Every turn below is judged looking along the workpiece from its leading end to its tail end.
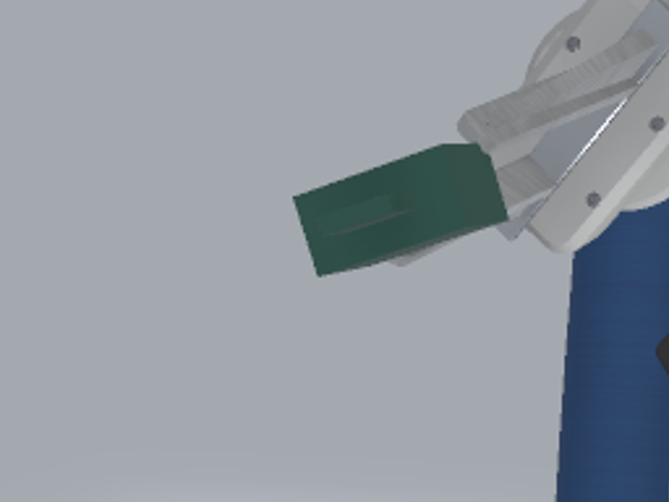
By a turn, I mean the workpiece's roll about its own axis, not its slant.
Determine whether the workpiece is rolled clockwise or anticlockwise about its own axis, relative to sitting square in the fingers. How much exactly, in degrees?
clockwise, 30 degrees

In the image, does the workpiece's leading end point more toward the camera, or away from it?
toward

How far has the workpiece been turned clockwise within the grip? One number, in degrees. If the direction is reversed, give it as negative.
30
